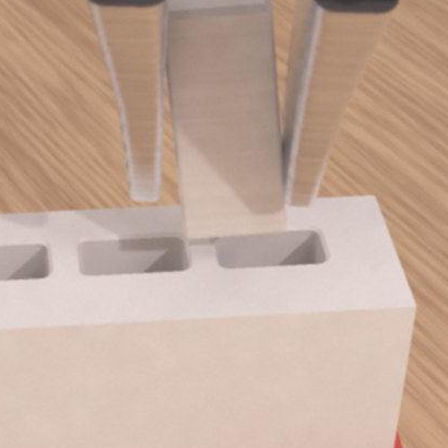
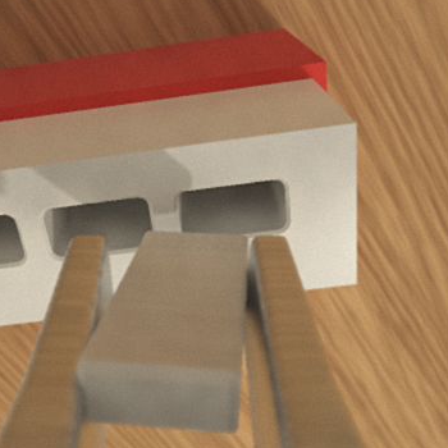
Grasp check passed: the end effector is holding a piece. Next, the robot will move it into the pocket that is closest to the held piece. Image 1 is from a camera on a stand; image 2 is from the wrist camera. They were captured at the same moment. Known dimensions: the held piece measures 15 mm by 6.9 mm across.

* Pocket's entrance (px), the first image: x=269, y=246
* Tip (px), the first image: x=235, y=226
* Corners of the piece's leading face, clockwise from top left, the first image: x=190, y=220, x=279, y=213, x=281, y=233, x=190, y=239
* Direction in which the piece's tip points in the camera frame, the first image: [0.12, 0.85, 0.51]
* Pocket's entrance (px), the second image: x=232, y=212
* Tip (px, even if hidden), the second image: x=196, y=253
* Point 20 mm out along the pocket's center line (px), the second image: x=245, y=275
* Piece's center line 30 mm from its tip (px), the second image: x=167, y=362
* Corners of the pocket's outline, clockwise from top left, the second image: x=175, y=193, x=285, y=179, x=288, y=230, x=182, y=243
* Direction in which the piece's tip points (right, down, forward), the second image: [0.13, -0.39, 0.91]
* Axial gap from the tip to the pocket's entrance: 6.5 mm
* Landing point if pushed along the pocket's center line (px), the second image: x=195, y=234
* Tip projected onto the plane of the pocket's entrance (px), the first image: x=233, y=260
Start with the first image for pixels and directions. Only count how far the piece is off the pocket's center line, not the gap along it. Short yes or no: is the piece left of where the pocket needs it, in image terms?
Yes
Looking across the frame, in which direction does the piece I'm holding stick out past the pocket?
To the left.
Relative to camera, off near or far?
Near
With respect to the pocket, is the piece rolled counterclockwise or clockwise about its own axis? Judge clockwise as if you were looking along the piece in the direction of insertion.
Clockwise
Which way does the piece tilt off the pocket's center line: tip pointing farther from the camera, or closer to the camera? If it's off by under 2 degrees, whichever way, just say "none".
Closer
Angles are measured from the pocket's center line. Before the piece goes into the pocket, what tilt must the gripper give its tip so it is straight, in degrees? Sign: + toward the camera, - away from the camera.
-4°
